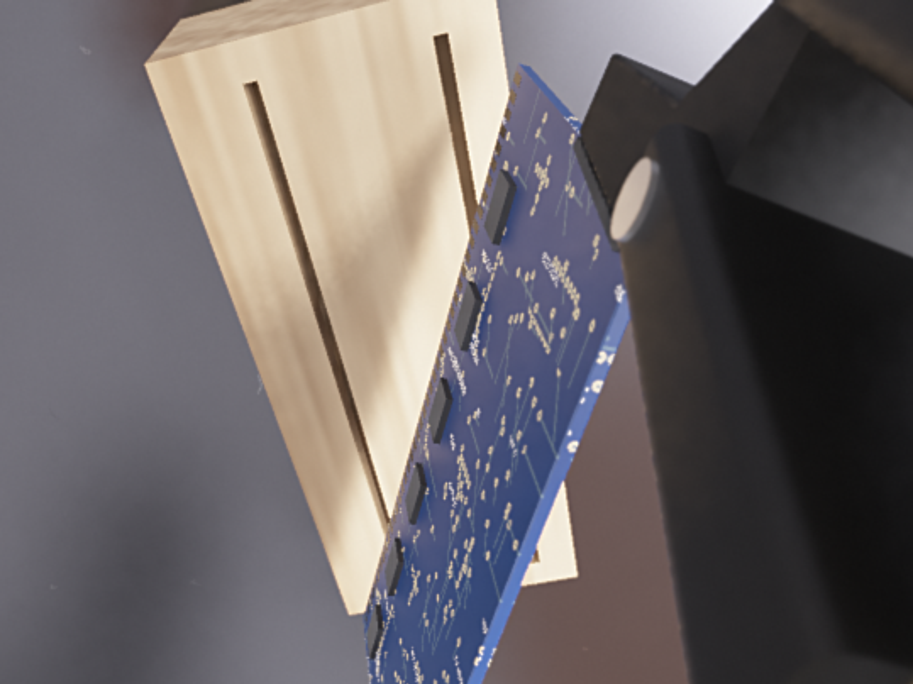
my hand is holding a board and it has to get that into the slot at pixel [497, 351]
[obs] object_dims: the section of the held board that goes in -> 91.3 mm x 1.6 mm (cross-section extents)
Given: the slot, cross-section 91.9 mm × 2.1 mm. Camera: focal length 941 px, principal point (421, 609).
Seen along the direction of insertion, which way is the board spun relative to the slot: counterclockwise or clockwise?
It's spun clockwise.
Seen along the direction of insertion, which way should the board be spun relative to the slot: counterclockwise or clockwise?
It should be spun counterclockwise.
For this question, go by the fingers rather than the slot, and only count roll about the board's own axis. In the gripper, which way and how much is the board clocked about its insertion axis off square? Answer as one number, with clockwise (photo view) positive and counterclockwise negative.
-5°
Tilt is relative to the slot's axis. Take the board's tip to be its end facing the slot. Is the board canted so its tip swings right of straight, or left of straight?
Left
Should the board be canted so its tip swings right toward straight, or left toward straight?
Right
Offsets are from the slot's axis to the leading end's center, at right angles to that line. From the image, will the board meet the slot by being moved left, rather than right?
No
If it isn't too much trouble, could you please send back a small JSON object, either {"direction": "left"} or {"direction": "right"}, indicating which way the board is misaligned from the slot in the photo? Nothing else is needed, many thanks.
{"direction": "left"}
